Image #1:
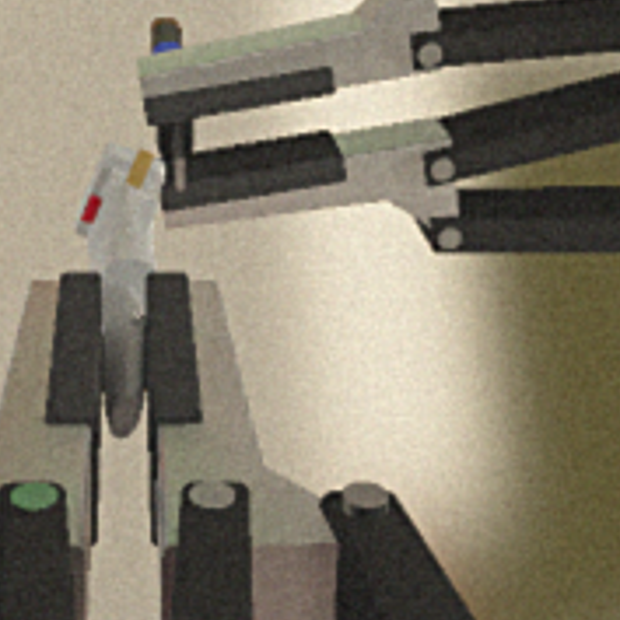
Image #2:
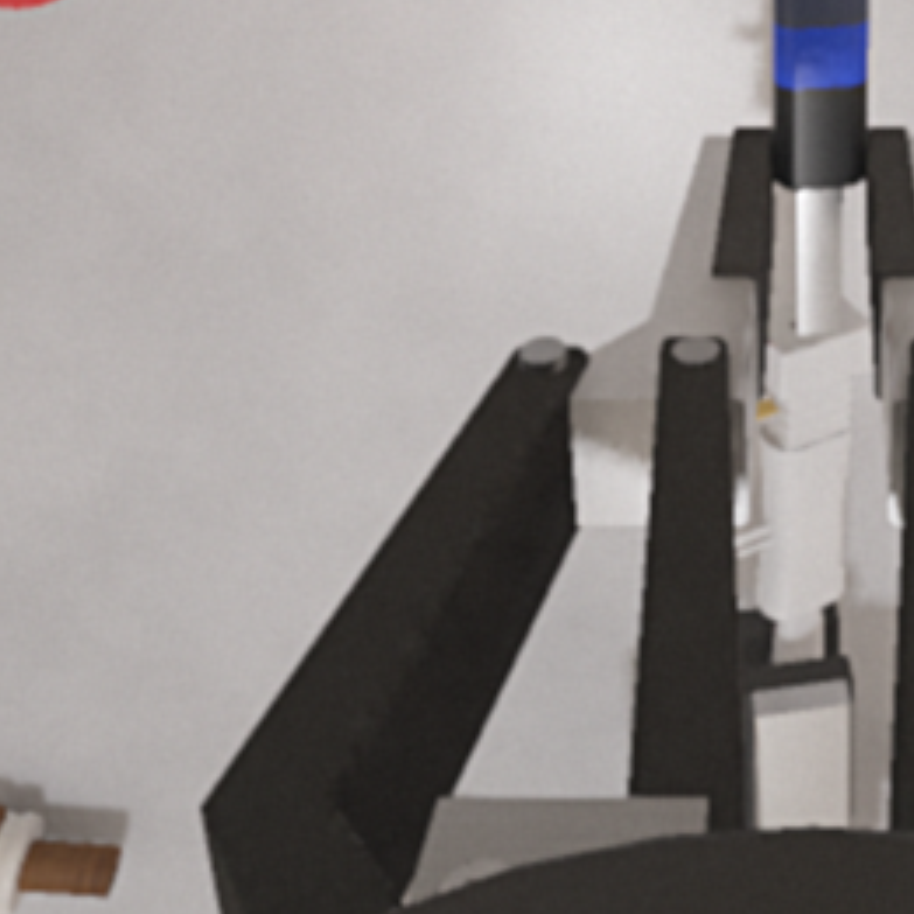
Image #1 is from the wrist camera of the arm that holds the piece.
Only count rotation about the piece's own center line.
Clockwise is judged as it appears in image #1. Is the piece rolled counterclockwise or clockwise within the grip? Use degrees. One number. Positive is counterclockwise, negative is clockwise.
-22
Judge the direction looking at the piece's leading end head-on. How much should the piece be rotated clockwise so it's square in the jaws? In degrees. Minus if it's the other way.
22
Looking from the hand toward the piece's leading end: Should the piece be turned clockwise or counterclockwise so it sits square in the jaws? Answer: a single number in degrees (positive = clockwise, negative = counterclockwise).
-22
